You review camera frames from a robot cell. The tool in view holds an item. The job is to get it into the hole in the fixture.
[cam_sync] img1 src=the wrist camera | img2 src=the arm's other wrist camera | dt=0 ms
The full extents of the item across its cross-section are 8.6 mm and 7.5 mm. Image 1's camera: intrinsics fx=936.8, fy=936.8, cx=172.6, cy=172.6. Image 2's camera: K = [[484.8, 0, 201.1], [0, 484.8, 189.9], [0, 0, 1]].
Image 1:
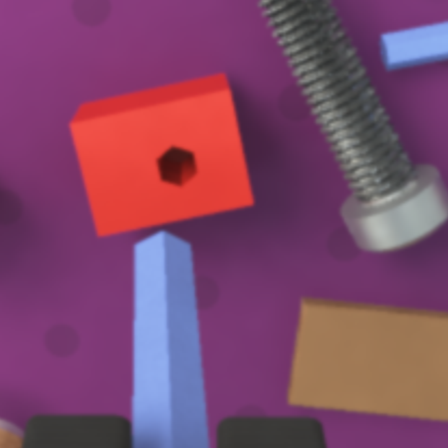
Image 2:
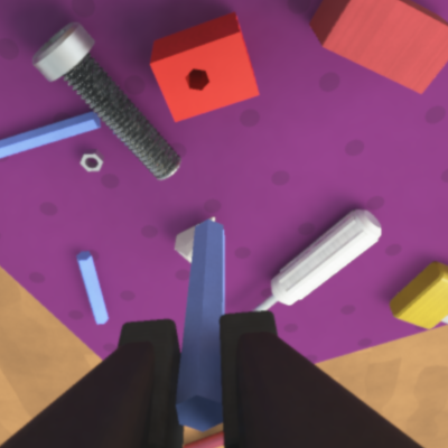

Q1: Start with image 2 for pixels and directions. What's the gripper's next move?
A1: Swing the item's rear end 3° right and 11° farther from the camera, pivoting on its tip. Roll it 13° counterclockwise, as seen from its rear end. Move the item 2.4 mm left and 7.1 mm closer to the camera. Then guide it straight in.
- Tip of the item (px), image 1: (163, 258)
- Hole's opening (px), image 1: (177, 166)
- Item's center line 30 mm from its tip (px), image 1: (168, 398)
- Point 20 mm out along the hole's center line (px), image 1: (176, 190)
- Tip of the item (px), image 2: (209, 233)
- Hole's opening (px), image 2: (197, 79)
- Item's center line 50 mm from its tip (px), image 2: (201, 383)
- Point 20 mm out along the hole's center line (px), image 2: (197, 102)
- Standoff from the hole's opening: 82.1 mm
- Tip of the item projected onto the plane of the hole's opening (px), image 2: (204, 96)
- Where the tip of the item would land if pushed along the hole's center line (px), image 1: (169, 134)
